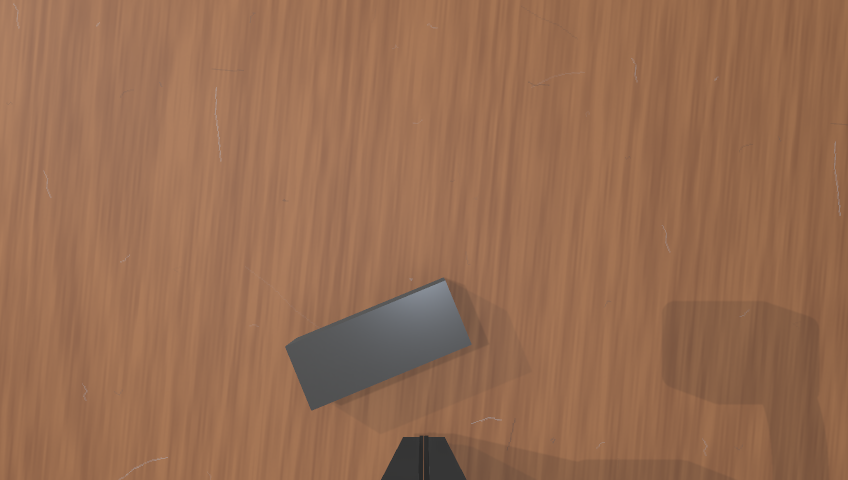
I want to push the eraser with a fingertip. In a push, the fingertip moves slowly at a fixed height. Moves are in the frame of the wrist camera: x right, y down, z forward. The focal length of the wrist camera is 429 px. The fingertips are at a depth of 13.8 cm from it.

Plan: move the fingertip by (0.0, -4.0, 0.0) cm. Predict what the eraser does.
It slides, and turns counterclockwise by about 30° (seen from above).
